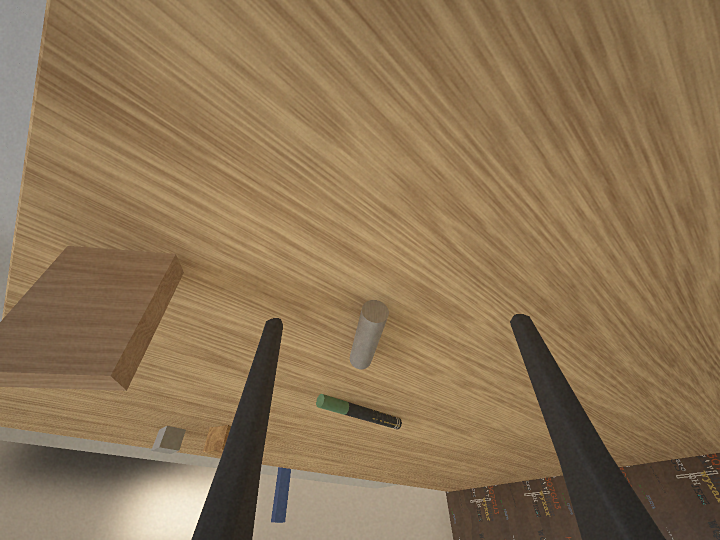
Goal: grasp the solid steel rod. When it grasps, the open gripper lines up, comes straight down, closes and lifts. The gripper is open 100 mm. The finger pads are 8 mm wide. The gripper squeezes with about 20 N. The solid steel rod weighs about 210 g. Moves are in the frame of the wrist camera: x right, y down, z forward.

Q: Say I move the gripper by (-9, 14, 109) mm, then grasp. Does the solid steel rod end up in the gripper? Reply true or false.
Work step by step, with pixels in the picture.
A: Open fingertips: (305, 316) and (432, 314)
Their height above the table: 9 mm
Way in: clear.
The fingers overlap it by 12 mm from their tips.
Width at the pads: 21 mm
Once gripped, the pads press on it about 5° from head-on.
Weight: about 210 g
Center of mass: (367, 337), 31 mm horizontally from the middle of where it's gripped
The pads can hold that.
Answer: true
